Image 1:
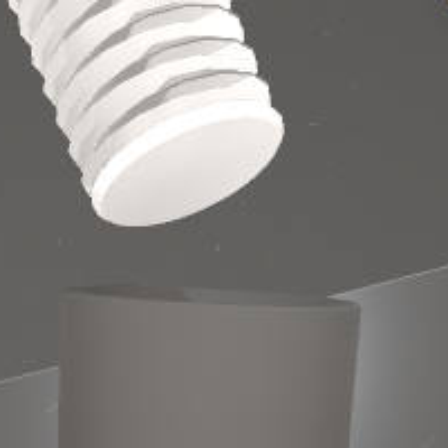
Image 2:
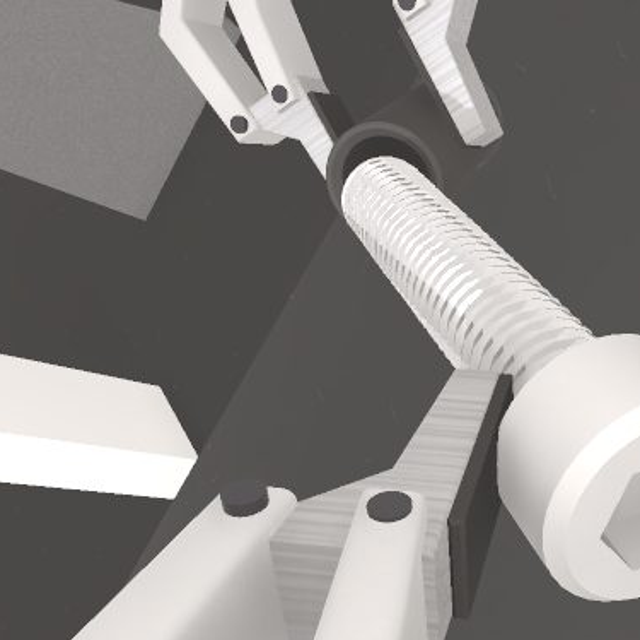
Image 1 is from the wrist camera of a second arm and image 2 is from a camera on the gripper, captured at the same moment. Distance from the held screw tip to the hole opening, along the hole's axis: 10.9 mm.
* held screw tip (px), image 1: [190, 175]
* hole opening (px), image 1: [210, 295]
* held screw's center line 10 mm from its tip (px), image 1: [152, 82]
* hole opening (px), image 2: [384, 184]
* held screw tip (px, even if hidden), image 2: [383, 198]
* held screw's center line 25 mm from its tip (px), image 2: [418, 237]
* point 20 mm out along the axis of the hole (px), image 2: [357, 208]
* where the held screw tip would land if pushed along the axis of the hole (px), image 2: [397, 186]
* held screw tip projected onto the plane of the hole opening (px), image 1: [185, 293]
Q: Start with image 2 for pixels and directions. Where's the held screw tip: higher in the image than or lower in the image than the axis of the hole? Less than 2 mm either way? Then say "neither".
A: neither
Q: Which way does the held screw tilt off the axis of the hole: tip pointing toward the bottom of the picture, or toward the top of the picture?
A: up
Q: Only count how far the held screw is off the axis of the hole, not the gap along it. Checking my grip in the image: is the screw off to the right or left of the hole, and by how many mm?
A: Right, 3.1 mm
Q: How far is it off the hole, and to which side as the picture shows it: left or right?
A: 3.1 mm to the right
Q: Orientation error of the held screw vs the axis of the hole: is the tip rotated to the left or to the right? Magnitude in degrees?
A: 32° left
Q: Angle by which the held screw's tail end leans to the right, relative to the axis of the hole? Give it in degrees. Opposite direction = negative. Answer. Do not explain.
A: 32
